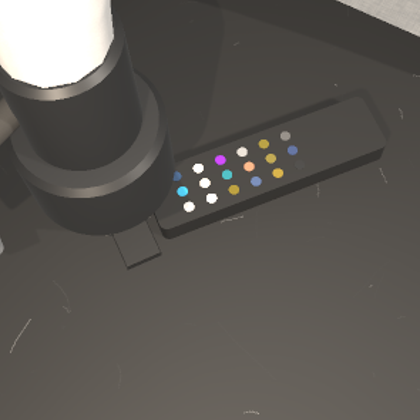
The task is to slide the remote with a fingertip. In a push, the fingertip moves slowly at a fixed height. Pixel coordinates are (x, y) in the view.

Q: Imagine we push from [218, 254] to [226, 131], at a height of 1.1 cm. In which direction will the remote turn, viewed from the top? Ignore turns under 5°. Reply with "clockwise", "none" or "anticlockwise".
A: clockwise

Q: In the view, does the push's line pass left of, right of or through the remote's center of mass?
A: Left of it
